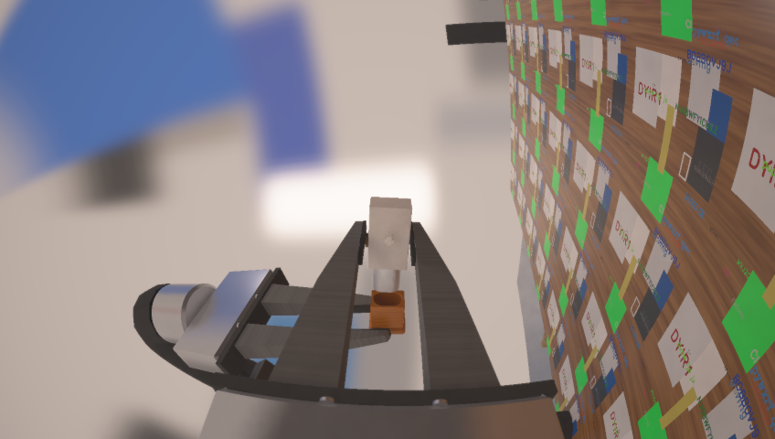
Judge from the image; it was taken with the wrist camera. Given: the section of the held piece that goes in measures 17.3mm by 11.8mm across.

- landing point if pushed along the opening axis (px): (385, 297)
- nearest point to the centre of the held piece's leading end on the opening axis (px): (388, 288)

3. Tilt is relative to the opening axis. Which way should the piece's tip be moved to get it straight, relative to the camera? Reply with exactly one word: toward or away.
away

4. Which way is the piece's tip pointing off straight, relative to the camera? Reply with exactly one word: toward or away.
toward
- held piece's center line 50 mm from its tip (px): (390, 215)
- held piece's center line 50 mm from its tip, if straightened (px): (387, 219)
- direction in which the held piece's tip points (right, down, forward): [-0.04, 0.90, 0.43]
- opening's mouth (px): (387, 298)
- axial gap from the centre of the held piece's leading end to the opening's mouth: 9.0 mm
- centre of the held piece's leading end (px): (385, 287)
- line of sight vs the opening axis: 46°

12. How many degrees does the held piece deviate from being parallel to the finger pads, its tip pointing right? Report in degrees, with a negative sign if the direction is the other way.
-2
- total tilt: 5°
